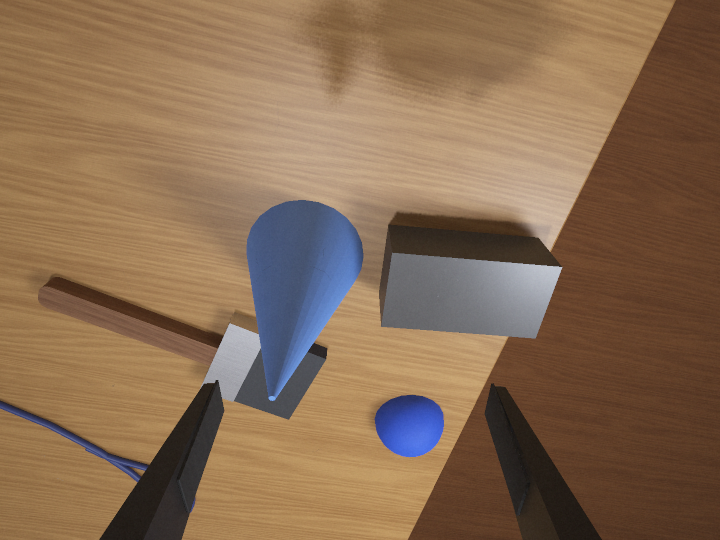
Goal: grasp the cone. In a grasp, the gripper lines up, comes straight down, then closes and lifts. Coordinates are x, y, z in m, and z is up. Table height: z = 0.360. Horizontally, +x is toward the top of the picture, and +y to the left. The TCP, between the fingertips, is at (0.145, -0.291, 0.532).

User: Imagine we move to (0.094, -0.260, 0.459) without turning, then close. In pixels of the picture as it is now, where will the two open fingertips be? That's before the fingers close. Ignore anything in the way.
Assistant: (214, 355) and (358, 356)

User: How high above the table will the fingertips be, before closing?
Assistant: 0.099 m

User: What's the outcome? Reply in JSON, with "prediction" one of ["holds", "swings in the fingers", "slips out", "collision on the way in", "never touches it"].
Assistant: {"prediction": "holds"}
